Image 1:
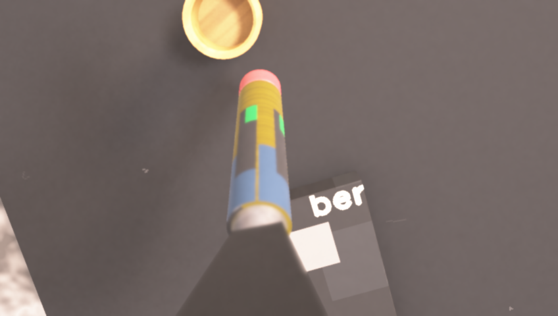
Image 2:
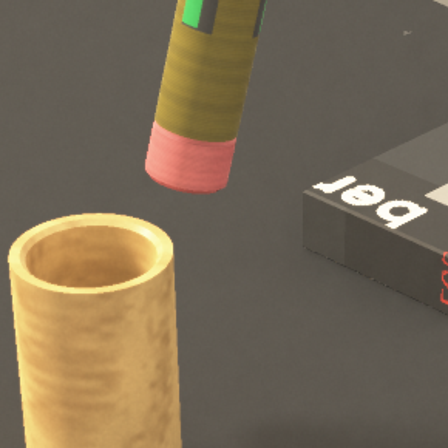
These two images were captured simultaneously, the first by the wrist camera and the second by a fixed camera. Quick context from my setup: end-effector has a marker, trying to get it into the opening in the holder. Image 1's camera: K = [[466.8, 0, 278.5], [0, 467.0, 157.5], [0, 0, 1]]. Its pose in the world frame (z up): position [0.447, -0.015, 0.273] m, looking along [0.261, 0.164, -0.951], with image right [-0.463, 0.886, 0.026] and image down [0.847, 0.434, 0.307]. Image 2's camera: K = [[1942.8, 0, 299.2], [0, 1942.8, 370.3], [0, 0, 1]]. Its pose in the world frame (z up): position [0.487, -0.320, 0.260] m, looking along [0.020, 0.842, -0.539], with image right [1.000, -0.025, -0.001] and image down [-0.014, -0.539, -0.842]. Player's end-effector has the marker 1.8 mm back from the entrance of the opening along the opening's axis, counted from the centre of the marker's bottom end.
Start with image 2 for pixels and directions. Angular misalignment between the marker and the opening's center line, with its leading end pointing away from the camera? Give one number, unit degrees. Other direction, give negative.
-6

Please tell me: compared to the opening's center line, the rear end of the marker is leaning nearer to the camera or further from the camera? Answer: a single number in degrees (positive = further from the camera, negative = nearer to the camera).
6
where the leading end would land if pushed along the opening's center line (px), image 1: (260, 87)

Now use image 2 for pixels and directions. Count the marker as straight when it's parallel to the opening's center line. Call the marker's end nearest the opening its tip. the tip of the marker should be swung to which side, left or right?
right

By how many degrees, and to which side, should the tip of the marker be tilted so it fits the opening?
13° to the right
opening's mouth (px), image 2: (91, 252)
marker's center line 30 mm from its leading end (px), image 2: (218, 21)
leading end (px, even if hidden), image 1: (260, 87)
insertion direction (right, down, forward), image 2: [0.00, 0.84, 0.54]
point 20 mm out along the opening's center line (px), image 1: (216, 20)
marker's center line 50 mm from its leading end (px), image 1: (259, 160)
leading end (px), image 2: (185, 179)

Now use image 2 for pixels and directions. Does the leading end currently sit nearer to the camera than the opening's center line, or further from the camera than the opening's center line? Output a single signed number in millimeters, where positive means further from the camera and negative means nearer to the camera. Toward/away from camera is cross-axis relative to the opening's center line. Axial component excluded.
22.1
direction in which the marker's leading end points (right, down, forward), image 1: [-0.03, -0.54, 0.84]
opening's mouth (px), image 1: (222, 19)
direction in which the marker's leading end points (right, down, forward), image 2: [-0.22, 0.88, 0.41]
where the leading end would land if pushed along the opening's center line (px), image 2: (185, 188)
